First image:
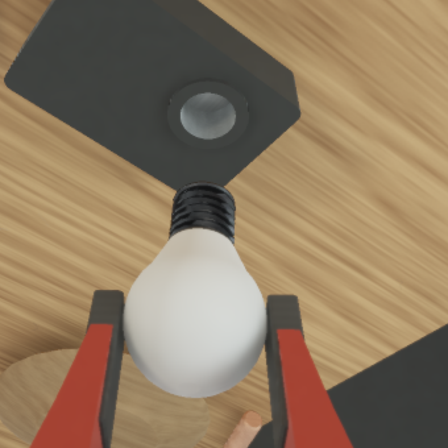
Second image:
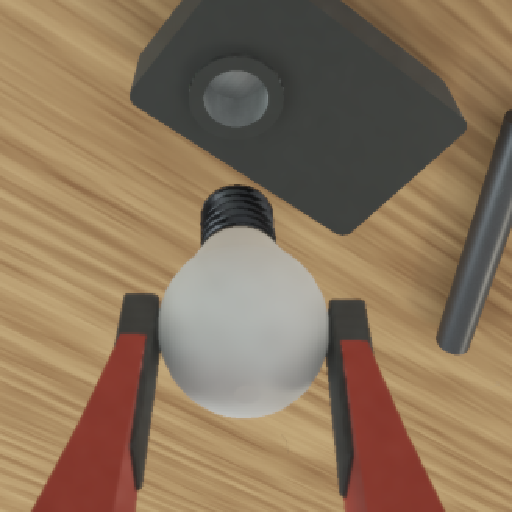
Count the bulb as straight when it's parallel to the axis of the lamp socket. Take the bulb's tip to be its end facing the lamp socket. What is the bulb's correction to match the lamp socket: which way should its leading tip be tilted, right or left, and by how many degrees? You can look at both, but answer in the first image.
Left, 2 degrees

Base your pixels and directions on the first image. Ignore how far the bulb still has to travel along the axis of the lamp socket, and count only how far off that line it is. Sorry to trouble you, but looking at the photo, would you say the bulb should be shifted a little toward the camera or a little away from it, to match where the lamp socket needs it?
away

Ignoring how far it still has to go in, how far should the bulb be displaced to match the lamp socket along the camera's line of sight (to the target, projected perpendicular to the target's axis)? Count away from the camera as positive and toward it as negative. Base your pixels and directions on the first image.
+4 mm

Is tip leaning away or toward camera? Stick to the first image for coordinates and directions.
toward
